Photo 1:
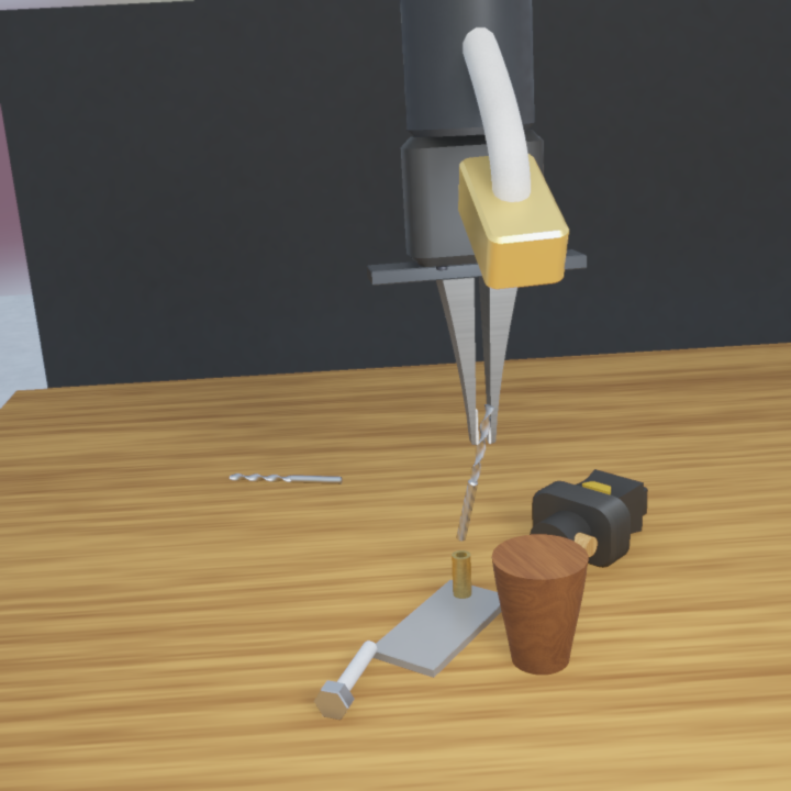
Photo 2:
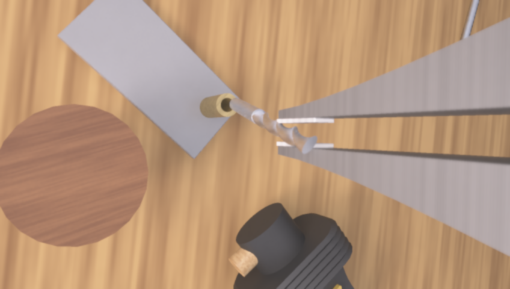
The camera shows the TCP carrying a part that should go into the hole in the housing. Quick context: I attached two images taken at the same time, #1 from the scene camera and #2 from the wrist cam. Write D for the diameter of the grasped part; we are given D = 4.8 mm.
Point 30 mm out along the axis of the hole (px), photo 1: (459, 498)
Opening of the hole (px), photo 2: (227, 104)
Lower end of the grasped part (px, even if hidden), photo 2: (235, 104)
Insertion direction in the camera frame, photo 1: [0.05, 0.94, 0.33]
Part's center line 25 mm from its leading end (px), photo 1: (470, 495)

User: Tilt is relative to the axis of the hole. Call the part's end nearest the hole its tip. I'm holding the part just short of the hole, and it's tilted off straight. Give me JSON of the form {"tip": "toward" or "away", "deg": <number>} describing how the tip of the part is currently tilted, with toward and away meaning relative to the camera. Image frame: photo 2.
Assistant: {"tip": "away", "deg": 10}
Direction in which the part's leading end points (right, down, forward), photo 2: [-0.27, -0.21, 0.94]
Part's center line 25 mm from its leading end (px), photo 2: (252, 113)
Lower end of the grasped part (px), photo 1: (460, 539)
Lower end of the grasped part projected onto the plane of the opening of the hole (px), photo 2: (227, 105)
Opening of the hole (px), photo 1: (461, 554)
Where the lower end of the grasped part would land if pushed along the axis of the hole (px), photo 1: (461, 554)
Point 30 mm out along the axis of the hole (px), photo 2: (259, 100)

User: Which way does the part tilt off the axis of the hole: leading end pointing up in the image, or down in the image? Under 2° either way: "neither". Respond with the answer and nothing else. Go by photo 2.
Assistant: Up

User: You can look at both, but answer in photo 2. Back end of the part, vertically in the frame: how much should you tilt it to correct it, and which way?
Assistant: 9°, up
